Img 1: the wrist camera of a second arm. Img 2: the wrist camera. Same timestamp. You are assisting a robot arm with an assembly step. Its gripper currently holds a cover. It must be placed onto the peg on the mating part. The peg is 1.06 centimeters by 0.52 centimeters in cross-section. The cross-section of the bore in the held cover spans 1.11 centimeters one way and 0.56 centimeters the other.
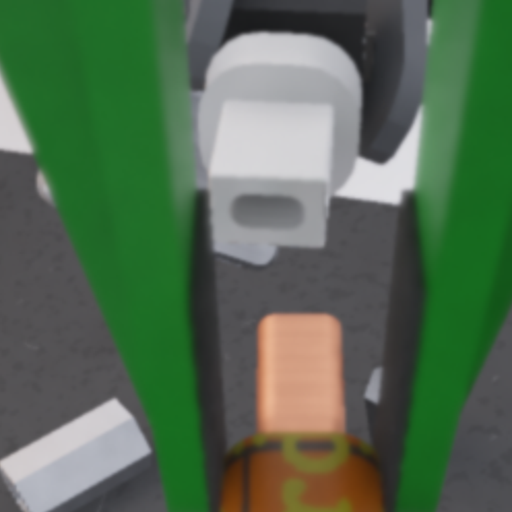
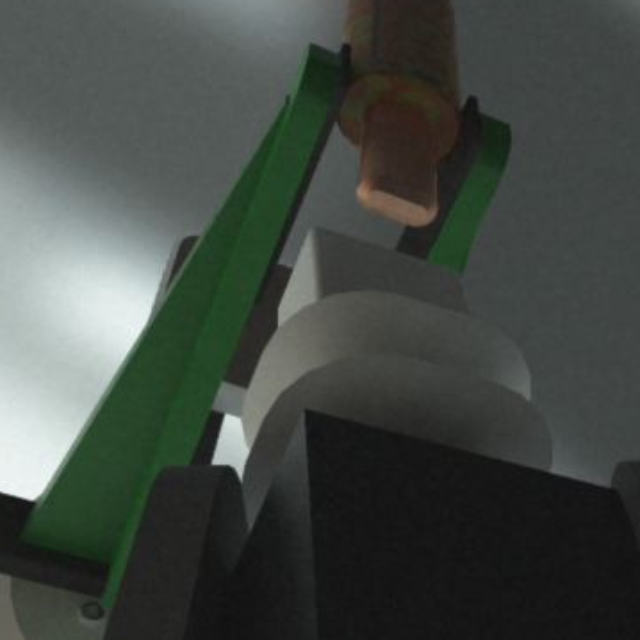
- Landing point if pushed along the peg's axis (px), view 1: [266, 340]
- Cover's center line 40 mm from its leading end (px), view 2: [411, 562]
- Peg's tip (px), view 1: [299, 322]
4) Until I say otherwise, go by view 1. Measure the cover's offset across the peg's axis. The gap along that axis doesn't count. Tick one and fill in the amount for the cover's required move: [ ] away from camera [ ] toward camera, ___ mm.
Toward camera, 3.4 mm
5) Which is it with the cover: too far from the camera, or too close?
Too far from the camera, 3.4 mm.
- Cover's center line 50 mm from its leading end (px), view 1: [291, 48]
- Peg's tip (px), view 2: [397, 207]
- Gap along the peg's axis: 25.0 mm
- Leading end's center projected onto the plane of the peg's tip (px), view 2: [375, 172]
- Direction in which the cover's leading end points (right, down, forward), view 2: [-0.12, -0.60, 0.79]
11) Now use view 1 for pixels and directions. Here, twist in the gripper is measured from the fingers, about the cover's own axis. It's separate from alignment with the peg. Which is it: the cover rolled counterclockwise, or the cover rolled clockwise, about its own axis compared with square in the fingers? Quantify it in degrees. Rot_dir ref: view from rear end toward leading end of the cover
Clockwise, 24°
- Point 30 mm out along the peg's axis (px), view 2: [393, 357]
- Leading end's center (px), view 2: [368, 292]
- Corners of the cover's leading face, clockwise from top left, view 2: [311, 222], [462, 271], [420, 355], [275, 313]
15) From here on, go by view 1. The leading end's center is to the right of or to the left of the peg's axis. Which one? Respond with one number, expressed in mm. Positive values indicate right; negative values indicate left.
-4.4
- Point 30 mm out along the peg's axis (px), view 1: [297, 170]
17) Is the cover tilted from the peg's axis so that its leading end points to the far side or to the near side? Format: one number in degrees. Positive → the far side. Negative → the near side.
-7
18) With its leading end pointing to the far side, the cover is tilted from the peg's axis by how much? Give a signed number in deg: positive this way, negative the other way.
-7
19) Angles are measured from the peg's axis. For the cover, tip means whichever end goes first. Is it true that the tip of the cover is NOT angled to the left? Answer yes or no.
no
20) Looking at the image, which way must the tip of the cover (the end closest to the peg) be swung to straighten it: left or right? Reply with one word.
right
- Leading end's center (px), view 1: [267, 212]
